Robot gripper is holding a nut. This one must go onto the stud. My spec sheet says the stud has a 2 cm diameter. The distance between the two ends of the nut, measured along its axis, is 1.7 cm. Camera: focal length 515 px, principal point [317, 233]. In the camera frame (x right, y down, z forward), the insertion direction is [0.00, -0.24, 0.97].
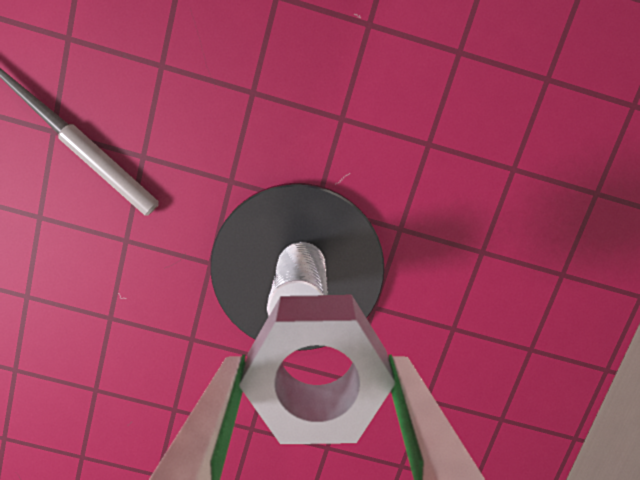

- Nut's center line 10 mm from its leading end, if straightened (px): [317, 369]
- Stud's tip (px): [297, 309]
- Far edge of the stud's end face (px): [296, 335]
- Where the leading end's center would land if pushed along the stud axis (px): [317, 310]
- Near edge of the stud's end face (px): [298, 283]
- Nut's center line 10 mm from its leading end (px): [317, 369]
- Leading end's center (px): [317, 351]
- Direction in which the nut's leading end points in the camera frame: [0.00, -0.24, 0.97]
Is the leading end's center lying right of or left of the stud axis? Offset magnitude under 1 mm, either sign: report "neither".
Right
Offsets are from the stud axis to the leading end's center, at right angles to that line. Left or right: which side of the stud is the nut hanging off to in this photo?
right
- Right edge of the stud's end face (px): [325, 310]
